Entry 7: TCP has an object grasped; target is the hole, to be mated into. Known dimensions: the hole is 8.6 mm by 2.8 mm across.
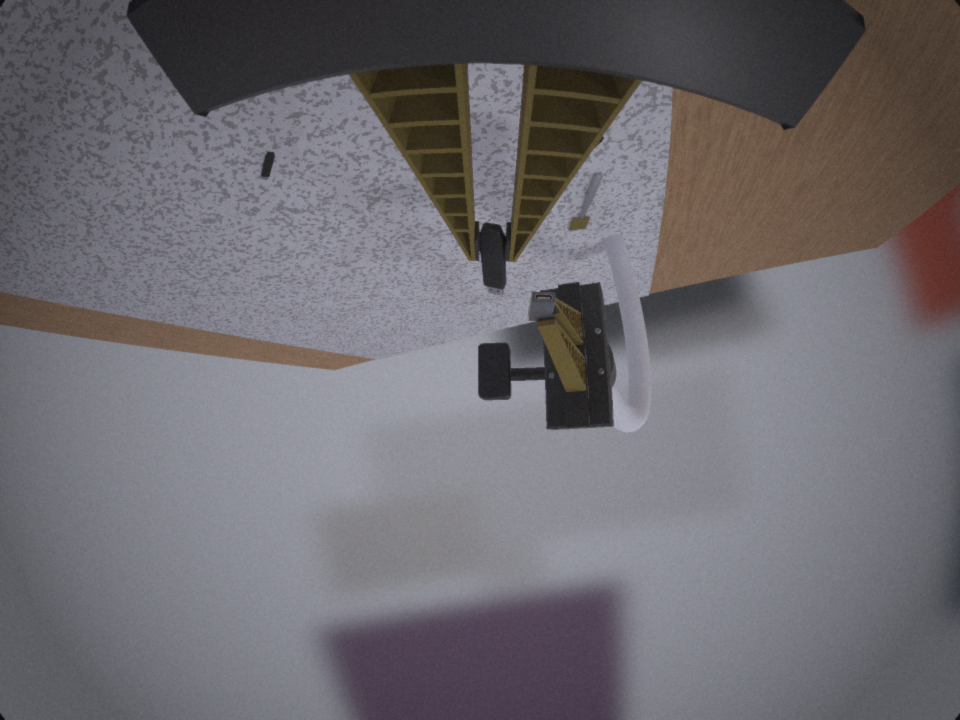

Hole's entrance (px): (543,297)
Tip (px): (495,292)
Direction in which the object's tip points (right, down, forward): [0.07, 0.46, 0.89]
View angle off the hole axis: 29°
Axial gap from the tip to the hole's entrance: 3.9 mm
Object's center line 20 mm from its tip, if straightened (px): (495,271)
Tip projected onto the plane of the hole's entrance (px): (495,296)
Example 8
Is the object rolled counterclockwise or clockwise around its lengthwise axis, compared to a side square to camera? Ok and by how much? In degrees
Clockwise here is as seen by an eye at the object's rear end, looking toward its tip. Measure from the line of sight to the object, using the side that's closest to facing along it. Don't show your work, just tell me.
Clockwise, 18°
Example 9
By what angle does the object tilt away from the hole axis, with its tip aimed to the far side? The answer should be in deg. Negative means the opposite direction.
-8
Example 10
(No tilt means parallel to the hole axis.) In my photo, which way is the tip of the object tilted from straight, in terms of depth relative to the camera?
Toward the camera
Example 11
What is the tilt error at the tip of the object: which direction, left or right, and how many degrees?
Right, 3°
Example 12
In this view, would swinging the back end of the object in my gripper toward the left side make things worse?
Yes
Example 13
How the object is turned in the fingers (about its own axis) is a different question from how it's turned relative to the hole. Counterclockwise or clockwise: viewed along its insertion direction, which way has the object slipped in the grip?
It has slipped clockwise in the grip.
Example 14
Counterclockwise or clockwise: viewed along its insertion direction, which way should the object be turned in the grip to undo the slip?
It should be turned counterclockwise in the grip.
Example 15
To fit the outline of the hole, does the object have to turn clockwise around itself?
No
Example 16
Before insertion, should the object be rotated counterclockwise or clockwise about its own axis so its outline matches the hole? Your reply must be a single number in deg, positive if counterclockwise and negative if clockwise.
15
